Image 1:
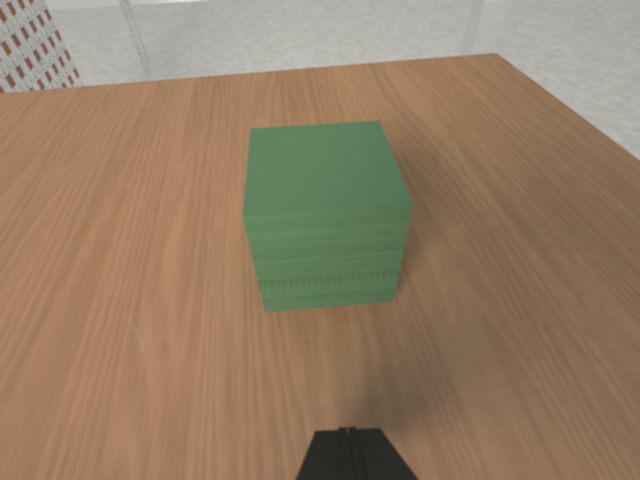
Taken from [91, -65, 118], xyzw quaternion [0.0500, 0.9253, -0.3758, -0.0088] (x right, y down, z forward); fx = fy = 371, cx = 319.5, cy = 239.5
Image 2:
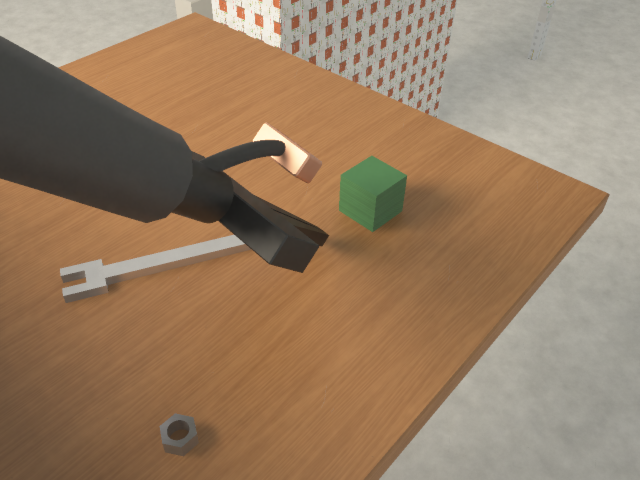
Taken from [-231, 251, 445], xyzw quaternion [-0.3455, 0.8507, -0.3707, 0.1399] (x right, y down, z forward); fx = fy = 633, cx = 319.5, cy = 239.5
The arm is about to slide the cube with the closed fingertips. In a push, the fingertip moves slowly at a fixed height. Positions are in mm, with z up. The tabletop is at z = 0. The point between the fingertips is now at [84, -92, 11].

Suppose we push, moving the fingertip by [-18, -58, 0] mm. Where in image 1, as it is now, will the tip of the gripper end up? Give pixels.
[372, 271]

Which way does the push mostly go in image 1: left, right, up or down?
up

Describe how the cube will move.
It slides, and turns counterclockwise by about 10° (seen from above).

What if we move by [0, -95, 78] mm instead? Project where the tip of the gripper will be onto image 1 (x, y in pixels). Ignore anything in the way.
[306, 6]
